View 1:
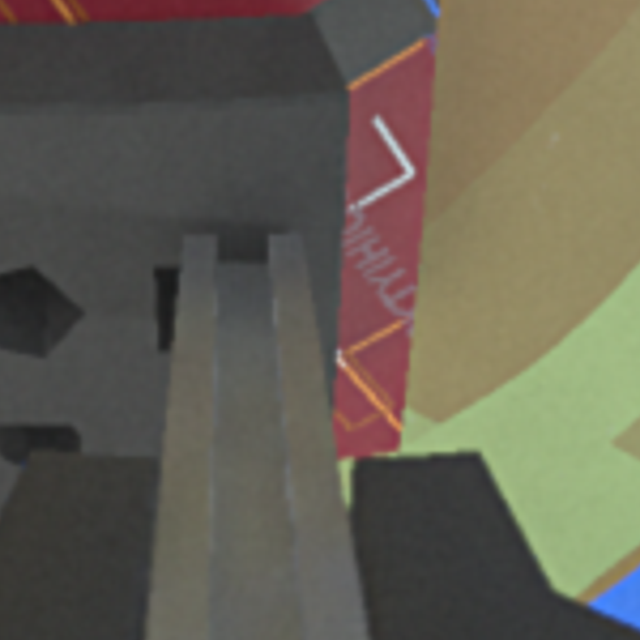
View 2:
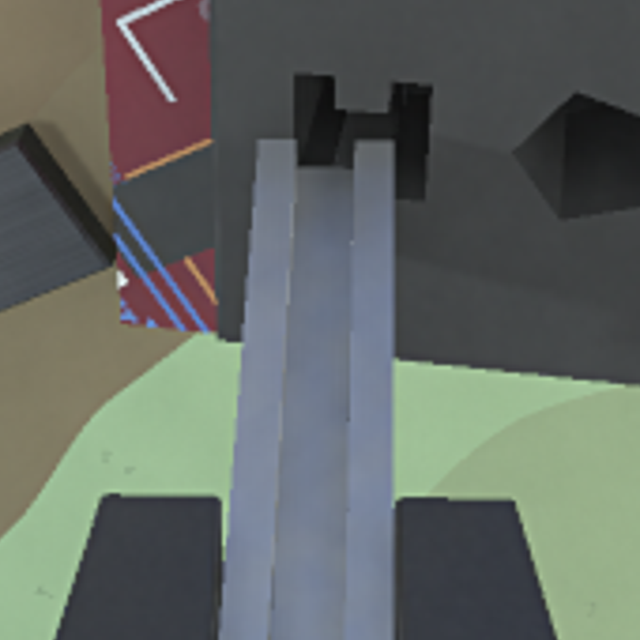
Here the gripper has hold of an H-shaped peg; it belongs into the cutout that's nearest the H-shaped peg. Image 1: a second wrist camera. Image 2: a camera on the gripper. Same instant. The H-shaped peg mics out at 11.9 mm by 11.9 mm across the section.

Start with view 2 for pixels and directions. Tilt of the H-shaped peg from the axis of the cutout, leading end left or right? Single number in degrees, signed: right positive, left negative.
-8.6

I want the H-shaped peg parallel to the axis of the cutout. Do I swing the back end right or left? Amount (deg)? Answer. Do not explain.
8.6 degrees left

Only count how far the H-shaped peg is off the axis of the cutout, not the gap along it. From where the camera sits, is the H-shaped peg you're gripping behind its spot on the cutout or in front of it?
Behind

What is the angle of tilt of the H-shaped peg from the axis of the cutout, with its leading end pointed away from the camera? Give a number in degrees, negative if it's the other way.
-8.6

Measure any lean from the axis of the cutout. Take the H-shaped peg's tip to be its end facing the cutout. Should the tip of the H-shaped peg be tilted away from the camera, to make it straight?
Yes
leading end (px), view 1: (243, 283)
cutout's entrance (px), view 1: (214, 307)
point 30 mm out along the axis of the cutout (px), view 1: (255, 511)
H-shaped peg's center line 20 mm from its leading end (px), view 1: (246, 385)
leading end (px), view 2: (325, 189)
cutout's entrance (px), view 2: (360, 138)
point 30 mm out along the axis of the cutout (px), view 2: (309, 344)
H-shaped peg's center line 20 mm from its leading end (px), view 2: (319, 355)
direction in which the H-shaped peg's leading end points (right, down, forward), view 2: [0.04, -0.72, 0.70]
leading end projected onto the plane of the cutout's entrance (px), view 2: (328, 177)
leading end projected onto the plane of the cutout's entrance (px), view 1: (241, 273)

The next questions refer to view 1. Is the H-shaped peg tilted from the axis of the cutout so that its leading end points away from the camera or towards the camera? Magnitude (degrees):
10.9 degrees away

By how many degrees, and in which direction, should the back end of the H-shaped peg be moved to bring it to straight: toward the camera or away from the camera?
10.9°, away from the camera

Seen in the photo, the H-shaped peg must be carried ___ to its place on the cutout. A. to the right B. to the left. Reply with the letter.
B

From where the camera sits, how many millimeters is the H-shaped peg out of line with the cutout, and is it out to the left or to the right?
3 mm, to the right
